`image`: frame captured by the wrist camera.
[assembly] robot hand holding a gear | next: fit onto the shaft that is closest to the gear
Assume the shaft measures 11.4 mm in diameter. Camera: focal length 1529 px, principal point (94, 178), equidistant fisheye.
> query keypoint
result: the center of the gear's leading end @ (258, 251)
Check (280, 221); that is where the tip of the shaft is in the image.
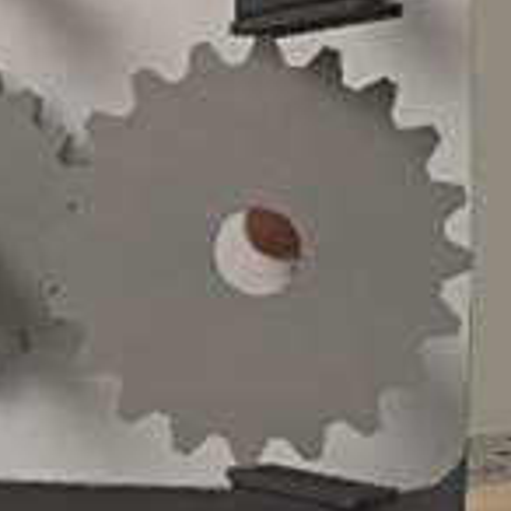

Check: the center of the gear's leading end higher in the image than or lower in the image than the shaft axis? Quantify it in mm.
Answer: 4.2 mm lower
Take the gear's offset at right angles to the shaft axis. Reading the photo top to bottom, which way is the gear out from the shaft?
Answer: Toward the bottom
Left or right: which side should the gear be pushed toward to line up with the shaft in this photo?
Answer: right
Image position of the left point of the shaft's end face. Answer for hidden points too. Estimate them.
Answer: (247, 221)
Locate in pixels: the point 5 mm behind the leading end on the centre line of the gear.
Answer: (257, 251)
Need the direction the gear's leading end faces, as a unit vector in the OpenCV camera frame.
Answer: [0.13, 0.04, 0.99]
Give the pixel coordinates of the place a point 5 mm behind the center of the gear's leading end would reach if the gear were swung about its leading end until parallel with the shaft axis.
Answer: (257, 251)
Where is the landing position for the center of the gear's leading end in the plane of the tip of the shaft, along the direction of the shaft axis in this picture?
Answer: (260, 250)
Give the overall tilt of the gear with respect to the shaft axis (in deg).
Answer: 0.2
